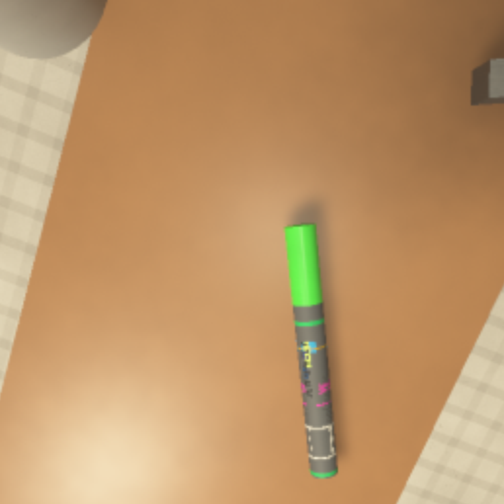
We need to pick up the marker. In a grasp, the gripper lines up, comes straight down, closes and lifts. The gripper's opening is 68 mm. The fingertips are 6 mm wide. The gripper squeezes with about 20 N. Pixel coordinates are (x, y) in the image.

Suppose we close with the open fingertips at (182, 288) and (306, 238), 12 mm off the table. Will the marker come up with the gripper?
No
